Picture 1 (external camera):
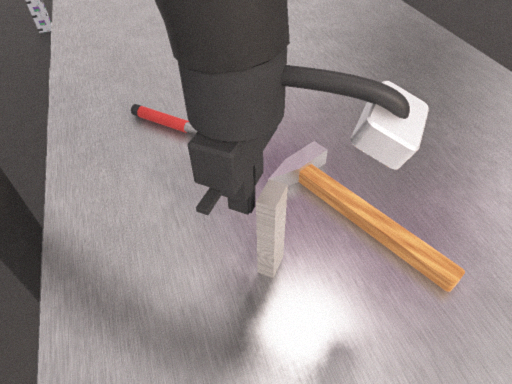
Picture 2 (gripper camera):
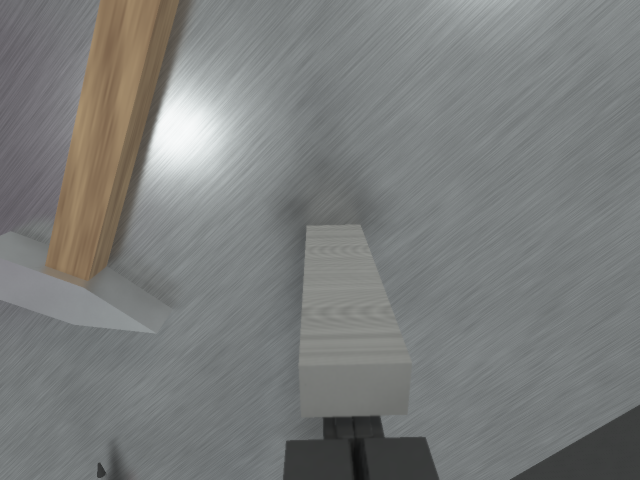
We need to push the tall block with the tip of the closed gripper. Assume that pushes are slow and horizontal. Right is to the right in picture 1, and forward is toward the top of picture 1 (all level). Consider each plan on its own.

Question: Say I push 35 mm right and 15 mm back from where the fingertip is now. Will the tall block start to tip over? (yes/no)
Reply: yes

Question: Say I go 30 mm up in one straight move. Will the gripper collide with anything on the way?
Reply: No

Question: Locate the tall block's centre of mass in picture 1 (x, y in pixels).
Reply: (271, 232)
